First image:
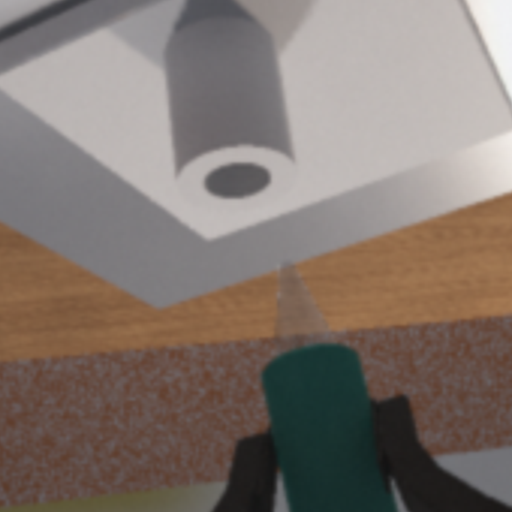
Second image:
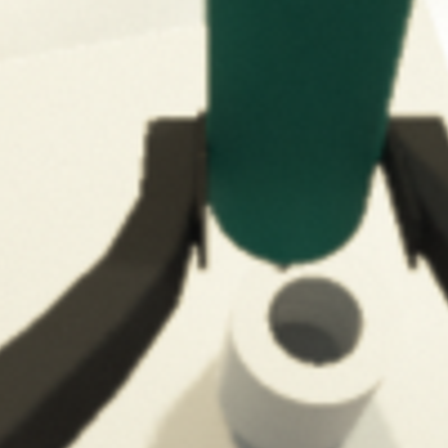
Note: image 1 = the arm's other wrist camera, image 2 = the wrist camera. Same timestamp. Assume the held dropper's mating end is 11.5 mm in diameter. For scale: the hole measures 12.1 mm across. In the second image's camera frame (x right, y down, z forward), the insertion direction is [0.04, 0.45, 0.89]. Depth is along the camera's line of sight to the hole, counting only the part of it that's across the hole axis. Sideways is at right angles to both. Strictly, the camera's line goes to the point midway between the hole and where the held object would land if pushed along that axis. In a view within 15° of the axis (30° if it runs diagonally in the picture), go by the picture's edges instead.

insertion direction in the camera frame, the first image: [-0.15, -0.91, 0.38]
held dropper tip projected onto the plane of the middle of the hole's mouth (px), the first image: (272, 174)
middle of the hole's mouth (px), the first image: (237, 181)
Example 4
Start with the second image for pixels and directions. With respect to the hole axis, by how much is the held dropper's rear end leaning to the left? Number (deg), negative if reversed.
4
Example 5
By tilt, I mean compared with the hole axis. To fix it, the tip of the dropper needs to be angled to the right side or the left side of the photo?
It needs to be angled to the left side.
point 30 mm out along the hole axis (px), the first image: (258, 338)
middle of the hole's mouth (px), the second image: (315, 319)
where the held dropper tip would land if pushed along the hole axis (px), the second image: (265, 316)
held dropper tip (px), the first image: (286, 263)
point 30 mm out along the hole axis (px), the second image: (353, 225)
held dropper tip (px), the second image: (280, 264)
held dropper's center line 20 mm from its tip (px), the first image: (311, 373)
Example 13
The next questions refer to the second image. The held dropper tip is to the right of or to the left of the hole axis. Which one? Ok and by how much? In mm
6 mm left
